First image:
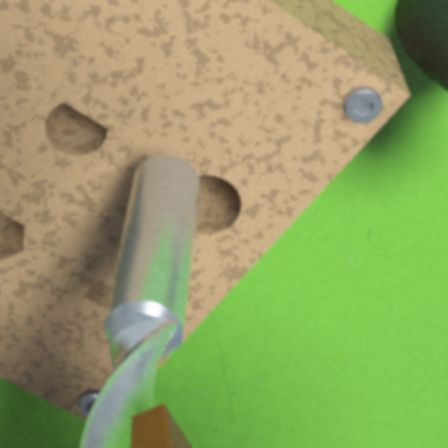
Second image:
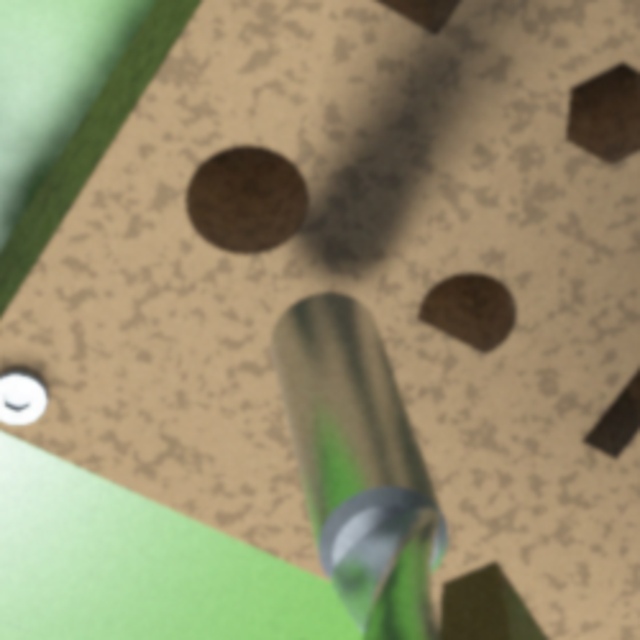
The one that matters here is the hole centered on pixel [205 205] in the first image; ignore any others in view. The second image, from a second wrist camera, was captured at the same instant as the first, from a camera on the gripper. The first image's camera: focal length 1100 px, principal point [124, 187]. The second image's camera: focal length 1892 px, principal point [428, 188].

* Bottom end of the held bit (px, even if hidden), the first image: [167, 179]
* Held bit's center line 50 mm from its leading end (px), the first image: [131, 406]
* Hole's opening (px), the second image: [247, 200]
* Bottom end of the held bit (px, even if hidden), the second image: [323, 336]
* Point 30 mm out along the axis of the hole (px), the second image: [254, 359]
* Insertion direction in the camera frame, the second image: [-0.10, -0.45, 0.89]
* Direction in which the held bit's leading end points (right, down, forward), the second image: [-0.18, -0.39, 0.90]
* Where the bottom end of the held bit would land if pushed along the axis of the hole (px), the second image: [318, 290]
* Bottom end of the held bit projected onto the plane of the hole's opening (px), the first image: [168, 151]
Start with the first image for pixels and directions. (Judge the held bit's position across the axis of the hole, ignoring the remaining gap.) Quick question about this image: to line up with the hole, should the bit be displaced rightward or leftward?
It should be displaced rightward.
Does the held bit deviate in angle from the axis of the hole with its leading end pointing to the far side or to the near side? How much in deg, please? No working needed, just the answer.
Near side, 3 deg
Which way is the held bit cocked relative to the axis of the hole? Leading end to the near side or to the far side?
Near side
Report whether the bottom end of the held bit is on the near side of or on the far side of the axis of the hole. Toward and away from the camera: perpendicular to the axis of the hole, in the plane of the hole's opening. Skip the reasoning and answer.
Near side
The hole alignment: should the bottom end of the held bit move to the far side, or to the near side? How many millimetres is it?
Far side, 11 mm
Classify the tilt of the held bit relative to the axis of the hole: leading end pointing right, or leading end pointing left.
Right
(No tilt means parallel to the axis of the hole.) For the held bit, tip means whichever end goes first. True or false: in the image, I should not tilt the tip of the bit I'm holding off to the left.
False
